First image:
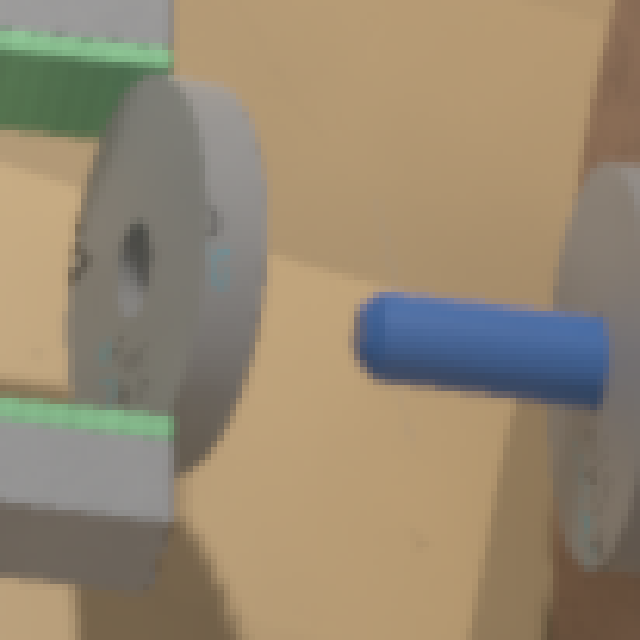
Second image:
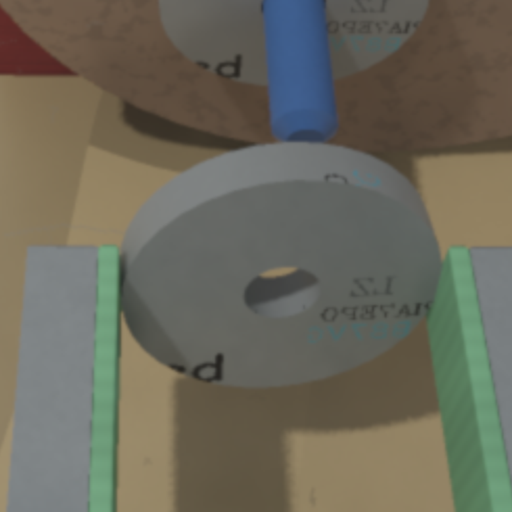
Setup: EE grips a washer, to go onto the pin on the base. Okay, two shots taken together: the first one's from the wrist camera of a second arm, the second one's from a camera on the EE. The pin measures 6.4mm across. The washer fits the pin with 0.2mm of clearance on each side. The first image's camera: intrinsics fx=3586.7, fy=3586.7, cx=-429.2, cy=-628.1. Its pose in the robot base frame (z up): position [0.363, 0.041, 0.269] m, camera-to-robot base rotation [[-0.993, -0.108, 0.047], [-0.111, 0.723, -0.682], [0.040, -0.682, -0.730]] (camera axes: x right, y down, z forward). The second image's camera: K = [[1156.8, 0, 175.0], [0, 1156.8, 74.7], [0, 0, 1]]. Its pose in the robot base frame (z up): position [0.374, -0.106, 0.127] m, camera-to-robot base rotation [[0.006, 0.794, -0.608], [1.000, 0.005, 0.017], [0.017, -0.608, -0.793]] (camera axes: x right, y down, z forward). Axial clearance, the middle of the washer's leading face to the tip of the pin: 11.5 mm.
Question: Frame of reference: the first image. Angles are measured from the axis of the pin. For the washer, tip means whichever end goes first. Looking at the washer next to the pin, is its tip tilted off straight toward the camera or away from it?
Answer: Its tip is tilted off away from the camera.
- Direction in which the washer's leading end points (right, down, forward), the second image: [-0.08, -0.65, 0.76]
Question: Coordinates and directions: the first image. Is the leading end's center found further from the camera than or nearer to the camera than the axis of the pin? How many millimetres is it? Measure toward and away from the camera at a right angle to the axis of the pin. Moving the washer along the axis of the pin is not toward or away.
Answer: 2.8 mm further
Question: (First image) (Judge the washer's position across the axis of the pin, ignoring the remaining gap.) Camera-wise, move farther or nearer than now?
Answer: Nearer
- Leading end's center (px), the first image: [193, 278]
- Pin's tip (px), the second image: [305, 140]
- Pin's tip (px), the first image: [357, 334]
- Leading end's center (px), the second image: [274, 252]
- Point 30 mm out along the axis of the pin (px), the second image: [333, 450]
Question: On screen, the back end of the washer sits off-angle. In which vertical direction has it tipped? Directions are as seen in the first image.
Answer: Up
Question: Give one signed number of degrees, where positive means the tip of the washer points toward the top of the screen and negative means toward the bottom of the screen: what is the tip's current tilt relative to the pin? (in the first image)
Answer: -2
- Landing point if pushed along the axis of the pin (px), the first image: [352, 297]
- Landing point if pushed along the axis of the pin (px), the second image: [267, 146]
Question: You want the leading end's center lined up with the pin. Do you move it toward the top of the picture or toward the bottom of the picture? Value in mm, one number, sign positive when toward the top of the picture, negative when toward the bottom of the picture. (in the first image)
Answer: -2.5
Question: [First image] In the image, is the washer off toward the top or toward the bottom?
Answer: Top
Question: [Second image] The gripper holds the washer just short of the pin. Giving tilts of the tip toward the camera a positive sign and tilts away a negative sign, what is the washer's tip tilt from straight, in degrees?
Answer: -11°
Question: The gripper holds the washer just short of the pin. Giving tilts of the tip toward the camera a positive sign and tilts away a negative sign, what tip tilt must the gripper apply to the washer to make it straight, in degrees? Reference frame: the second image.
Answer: +11°
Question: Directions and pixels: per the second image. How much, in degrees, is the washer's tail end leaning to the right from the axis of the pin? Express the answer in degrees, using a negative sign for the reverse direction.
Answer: 6
